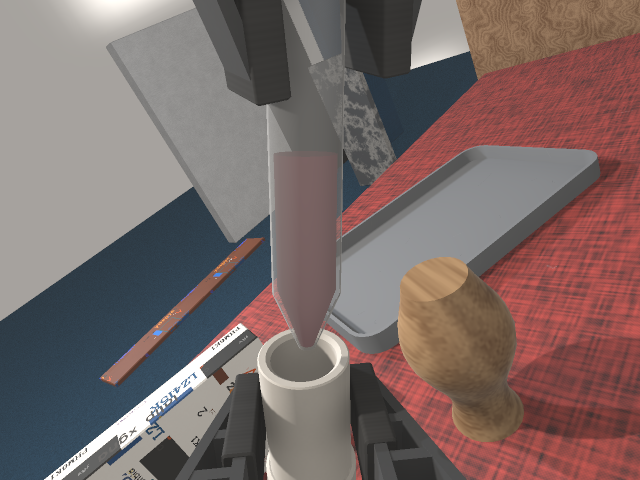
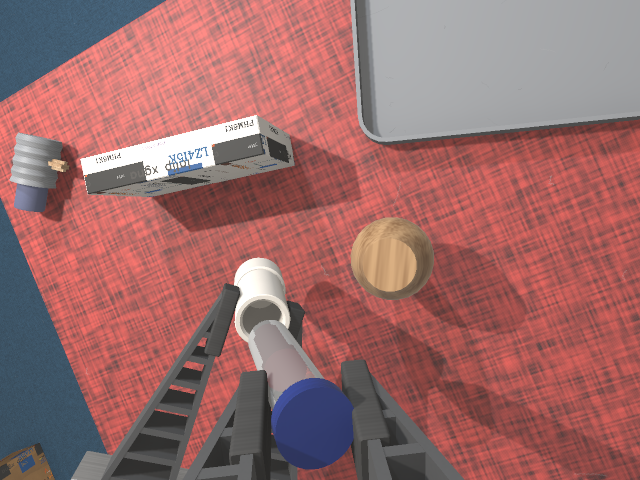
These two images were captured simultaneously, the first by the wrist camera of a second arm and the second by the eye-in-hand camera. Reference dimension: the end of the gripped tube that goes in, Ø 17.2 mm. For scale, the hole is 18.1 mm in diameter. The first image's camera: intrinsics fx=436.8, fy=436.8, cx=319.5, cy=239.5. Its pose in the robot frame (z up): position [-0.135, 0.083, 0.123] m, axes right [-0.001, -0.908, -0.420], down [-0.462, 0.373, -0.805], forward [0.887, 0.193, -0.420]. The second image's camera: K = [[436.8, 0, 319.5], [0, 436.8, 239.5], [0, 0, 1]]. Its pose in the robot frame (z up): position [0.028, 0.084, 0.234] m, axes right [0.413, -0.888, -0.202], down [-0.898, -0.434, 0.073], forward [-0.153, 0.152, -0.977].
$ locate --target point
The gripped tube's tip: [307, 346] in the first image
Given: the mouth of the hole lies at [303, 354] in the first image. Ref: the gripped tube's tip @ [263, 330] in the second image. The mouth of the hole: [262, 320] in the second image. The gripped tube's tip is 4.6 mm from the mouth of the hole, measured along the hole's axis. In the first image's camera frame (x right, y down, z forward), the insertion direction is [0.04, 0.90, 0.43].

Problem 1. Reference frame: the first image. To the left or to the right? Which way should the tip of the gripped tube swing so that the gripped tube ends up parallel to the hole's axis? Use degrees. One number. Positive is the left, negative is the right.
-3.1

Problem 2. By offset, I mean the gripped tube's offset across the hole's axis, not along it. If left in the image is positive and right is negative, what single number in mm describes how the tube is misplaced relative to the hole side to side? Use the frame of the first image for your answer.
-1.1 mm

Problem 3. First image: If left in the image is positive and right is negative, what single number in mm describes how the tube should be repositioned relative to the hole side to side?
+1.1 mm

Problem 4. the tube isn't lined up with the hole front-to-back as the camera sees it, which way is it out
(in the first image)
forward, toward the camera

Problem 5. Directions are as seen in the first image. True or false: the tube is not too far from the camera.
True

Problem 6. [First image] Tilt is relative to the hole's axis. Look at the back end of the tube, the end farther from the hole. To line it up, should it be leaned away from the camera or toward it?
Toward it

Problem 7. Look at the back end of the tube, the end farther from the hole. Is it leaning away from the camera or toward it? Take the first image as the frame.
Away
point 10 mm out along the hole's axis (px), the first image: [301, 324]
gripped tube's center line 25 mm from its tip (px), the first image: [306, 255]
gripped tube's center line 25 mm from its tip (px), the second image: [273, 347]
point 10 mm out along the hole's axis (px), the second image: [263, 329]
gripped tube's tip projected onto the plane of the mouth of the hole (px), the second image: [263, 326]
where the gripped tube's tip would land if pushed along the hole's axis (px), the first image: [308, 360]
